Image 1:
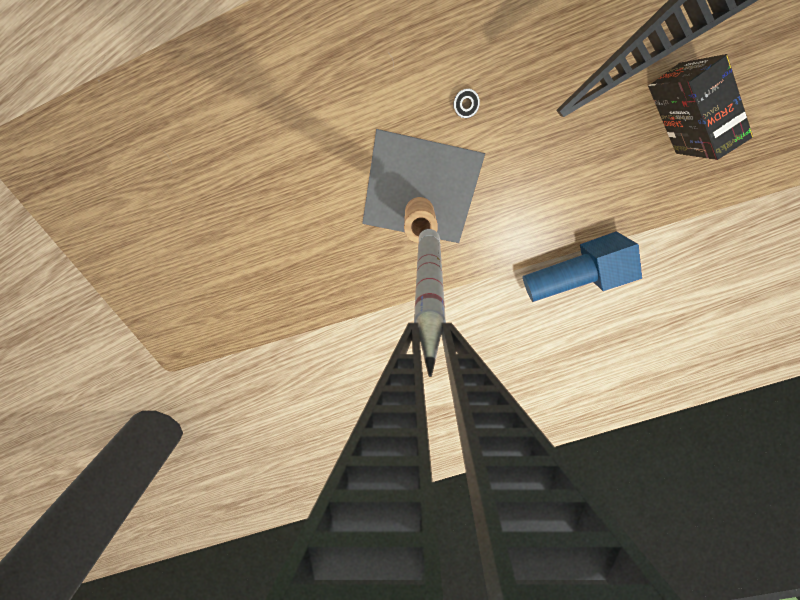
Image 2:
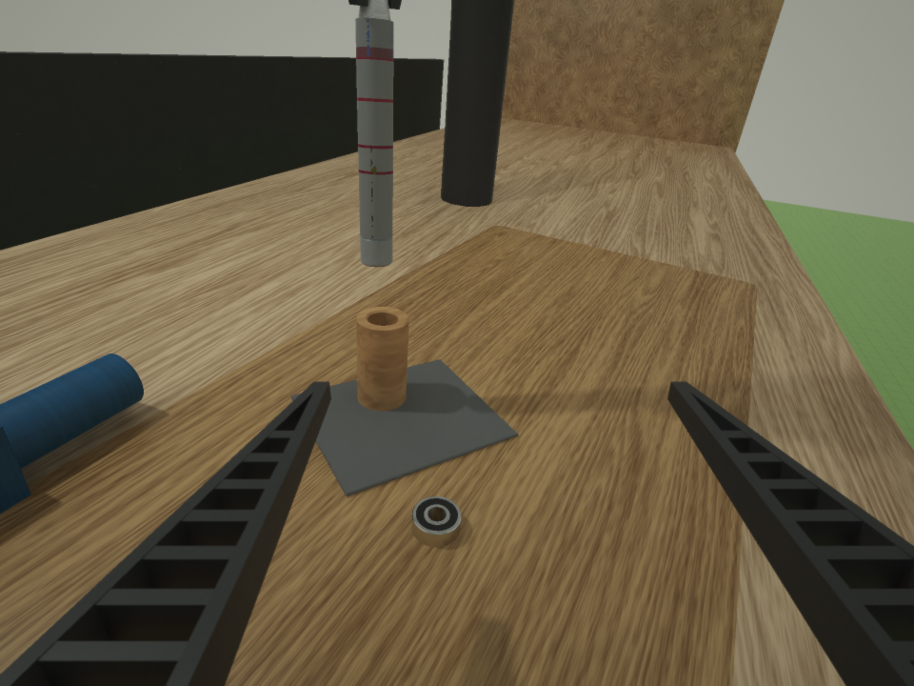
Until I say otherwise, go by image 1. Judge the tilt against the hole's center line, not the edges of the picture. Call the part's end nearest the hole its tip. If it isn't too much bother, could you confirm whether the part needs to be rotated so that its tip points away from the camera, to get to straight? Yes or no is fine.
Yes
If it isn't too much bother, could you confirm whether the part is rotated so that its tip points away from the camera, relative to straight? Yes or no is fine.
No
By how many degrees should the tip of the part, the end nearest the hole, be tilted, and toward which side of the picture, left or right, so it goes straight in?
3° to the left
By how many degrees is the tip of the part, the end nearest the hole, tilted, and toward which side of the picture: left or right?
3° to the right
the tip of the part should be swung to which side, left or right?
left
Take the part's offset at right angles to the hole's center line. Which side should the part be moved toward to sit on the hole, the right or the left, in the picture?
left
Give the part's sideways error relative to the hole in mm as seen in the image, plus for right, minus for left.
+5.1 mm
